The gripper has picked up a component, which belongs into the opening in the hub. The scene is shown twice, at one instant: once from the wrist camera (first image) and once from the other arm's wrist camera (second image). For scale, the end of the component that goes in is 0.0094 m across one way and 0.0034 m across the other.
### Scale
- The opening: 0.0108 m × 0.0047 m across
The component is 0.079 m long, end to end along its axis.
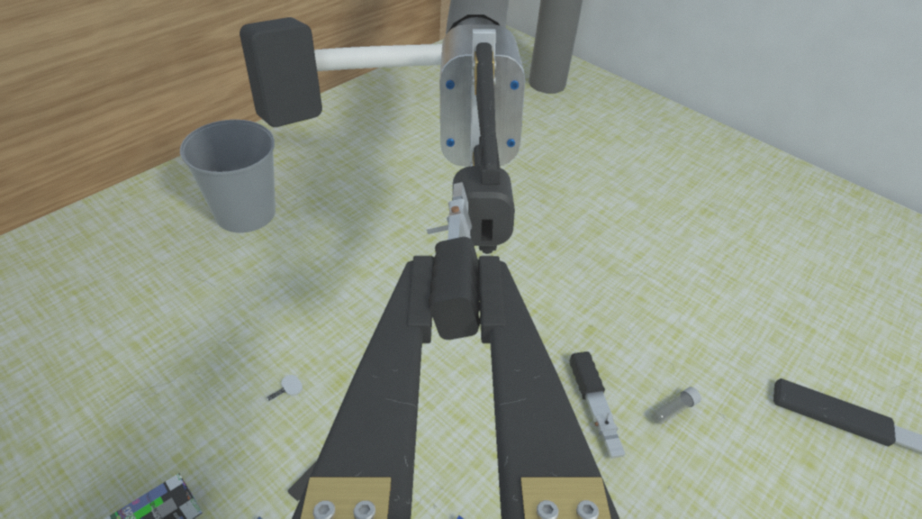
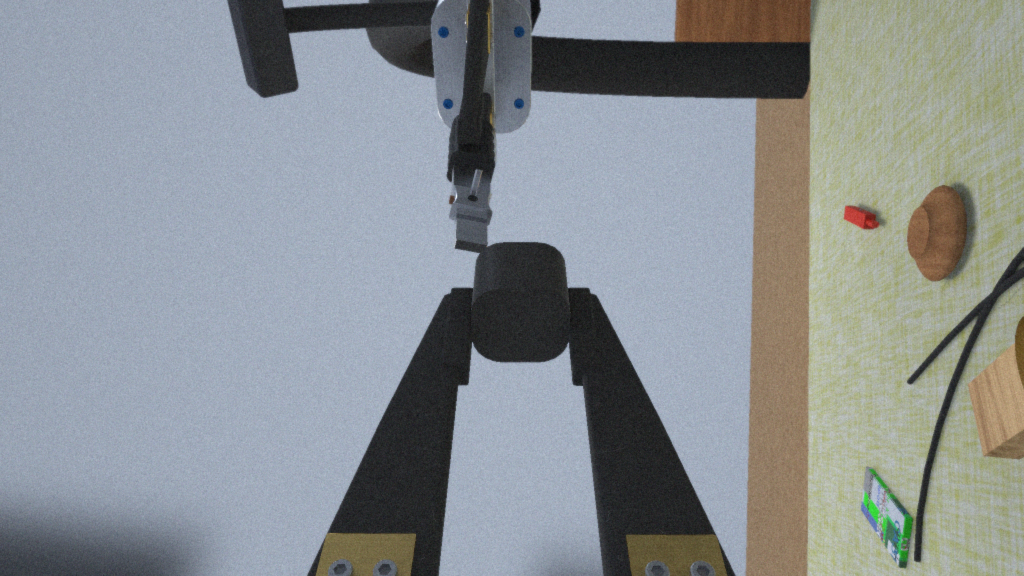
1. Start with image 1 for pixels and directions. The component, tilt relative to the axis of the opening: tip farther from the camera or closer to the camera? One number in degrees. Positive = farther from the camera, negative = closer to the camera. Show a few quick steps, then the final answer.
Tip at (461,193)
50 mm back along its center line: (457,263)
If it were straight, that would be at (462,270)
The difference has a component of 7.0 px closer to the camera
At about 2.45 px/mm, that's 7.0 / 2.45 = 2.9 mm
Its tail end leans asin(2.9 / 50) = 3° that way, so its tip points farther from the camera
Answer: 3

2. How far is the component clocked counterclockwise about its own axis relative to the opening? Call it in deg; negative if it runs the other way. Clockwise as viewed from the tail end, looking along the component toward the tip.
15

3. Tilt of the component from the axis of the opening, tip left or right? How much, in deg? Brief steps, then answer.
Tip at (461,193)
50 mm back along its center line: (457,263)
If it were straight, that would be at (462,270)
The difference has a component of 4.1 px left
At about 3.07 px/mm, that's 4.1 / 3.07 = 1.3 mm
Its tail end leans asin(1.3 / 50) = 1° that way, so its tip points right
Answer: 1 degree right

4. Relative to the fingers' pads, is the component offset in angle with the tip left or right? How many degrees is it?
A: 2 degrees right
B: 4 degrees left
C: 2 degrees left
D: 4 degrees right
A

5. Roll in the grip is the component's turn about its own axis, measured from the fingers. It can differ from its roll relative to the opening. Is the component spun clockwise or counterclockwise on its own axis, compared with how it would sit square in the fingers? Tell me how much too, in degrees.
15 degrees counterclockwise

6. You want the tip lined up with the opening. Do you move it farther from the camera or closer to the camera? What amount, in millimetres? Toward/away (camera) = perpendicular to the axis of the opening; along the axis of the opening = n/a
19.1 mm farther

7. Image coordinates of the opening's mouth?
(486,230)

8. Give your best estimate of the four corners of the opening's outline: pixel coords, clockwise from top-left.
(481,219), (493,219), (492,241), (480,241)

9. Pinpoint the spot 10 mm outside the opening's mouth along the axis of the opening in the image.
(487,244)

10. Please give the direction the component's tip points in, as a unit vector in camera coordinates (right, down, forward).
[0.02, -0.55, 0.84]

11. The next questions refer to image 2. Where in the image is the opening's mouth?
(534,280)

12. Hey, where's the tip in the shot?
(470,246)

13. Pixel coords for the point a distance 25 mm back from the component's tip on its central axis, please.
(470,202)

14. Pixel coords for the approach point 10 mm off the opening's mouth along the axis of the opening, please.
(533,261)

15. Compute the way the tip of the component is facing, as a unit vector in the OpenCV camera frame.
[0.05, 0.61, -0.79]

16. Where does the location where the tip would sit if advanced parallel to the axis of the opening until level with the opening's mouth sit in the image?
(470,249)

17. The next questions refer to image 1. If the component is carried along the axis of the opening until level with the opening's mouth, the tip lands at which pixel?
(461,191)

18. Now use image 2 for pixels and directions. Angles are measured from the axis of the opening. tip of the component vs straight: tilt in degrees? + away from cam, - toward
+2°

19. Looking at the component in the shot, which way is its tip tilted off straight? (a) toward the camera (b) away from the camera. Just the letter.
b
